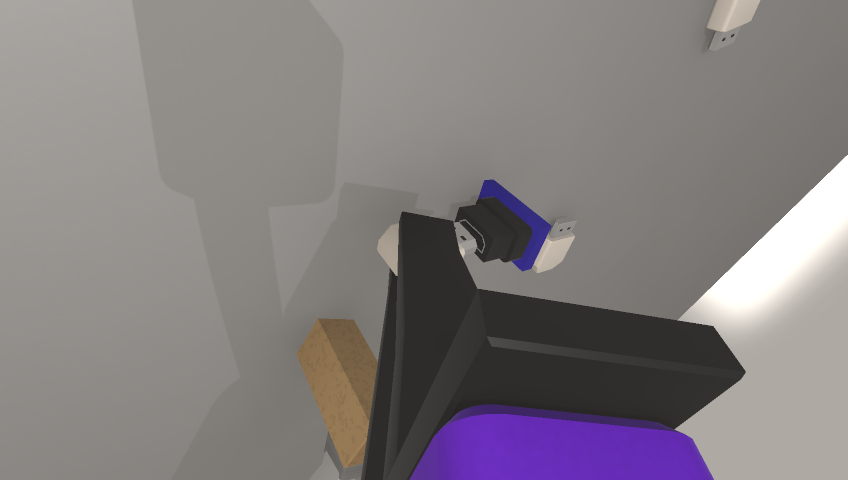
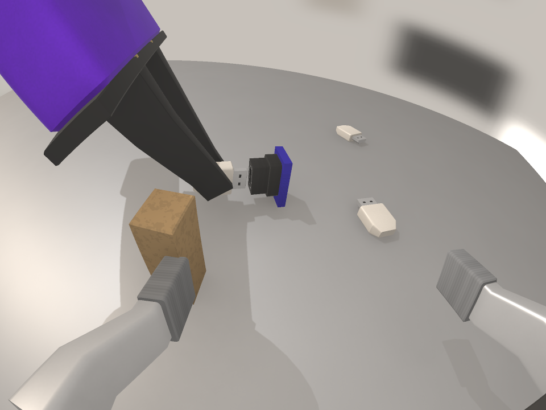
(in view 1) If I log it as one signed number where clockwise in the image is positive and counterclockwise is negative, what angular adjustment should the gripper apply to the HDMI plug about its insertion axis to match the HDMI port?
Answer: -4°

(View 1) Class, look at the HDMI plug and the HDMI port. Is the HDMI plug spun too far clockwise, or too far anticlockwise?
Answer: clockwise

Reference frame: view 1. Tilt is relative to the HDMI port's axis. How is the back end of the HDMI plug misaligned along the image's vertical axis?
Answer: Tilted down

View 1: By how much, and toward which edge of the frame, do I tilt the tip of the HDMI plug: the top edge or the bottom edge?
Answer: 4° toward the bottom edge

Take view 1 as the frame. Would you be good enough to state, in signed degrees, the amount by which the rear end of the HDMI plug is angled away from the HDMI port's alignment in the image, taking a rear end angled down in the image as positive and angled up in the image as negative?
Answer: +4°
